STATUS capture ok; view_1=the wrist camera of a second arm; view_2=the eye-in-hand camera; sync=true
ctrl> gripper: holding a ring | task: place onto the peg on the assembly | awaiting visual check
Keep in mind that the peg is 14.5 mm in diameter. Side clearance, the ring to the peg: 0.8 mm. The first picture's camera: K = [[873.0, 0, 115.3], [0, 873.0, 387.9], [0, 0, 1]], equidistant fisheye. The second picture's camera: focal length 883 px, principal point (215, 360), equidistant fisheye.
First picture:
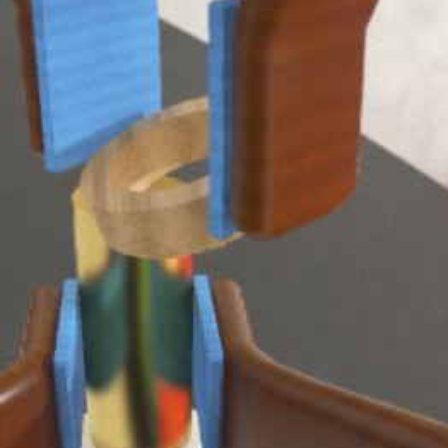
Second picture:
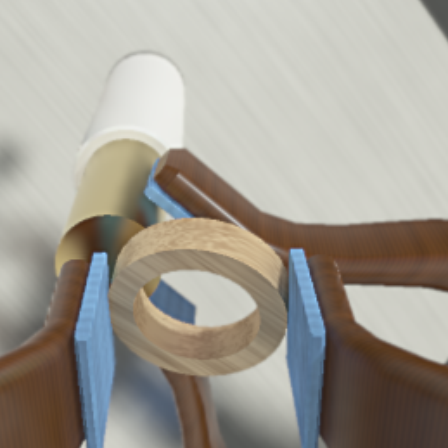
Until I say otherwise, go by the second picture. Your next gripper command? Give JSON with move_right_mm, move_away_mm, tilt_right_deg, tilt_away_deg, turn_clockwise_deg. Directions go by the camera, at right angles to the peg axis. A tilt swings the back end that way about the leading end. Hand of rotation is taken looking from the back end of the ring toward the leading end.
{"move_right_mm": -12.4, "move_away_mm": 0.2, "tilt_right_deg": 6, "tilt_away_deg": -19, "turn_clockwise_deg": 0}
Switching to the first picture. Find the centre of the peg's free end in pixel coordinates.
(132, 194)
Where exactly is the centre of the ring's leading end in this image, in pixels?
(200, 194)
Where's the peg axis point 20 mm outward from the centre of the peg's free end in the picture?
(126, 30)
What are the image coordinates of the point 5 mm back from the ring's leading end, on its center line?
(184, 155)
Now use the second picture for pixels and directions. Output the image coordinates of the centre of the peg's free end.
(108, 265)
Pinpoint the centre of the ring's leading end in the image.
(201, 284)
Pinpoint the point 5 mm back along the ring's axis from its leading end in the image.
(197, 311)
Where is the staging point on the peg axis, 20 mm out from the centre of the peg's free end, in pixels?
(94, 338)
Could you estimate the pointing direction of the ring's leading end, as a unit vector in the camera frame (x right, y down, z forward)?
[0.11, -0.75, 0.65]
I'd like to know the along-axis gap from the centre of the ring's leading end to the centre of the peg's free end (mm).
4.0
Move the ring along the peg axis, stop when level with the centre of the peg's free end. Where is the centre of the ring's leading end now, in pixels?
(201, 271)
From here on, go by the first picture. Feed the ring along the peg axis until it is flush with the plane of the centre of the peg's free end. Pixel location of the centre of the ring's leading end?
(200, 227)
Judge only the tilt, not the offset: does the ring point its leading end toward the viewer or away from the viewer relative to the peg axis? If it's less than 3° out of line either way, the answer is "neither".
away
